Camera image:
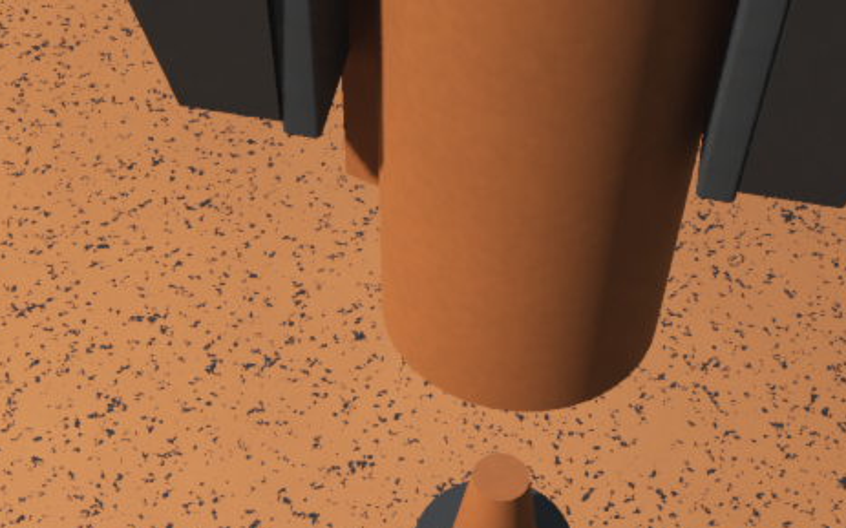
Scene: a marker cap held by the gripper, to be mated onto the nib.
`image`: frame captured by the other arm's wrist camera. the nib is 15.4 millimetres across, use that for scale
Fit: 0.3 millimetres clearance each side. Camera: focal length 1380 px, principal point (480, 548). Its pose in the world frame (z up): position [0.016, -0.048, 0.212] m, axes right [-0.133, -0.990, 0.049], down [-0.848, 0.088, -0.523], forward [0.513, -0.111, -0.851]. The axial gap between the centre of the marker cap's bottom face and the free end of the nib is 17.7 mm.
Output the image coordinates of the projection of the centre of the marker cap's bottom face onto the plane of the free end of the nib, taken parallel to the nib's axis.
(503, 451)
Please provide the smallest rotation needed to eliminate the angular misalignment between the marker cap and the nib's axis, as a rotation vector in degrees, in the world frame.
[0, 0, 0]
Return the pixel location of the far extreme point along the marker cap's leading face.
(530, 205)
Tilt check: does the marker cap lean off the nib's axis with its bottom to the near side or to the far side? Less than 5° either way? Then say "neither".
neither
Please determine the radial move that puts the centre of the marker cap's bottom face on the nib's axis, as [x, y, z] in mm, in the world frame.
[-2.4, 0.6, 0.0]
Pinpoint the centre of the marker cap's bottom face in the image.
(519, 304)
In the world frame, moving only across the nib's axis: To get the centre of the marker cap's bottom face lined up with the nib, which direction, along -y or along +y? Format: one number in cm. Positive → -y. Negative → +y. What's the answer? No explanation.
-0.06
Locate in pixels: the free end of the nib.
(501, 476)
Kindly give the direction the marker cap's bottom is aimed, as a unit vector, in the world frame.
[0.00, 0.00, -1.00]
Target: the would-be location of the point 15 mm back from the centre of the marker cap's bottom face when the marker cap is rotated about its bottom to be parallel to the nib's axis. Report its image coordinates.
(537, 137)
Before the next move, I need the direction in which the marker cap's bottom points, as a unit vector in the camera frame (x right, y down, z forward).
[-0.05, 0.52, 0.85]
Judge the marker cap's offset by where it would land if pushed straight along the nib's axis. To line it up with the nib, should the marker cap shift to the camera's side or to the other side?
the camera's side
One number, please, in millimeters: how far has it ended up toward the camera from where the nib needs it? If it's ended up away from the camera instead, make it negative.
-2.5 mm
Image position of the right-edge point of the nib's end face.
(529, 480)
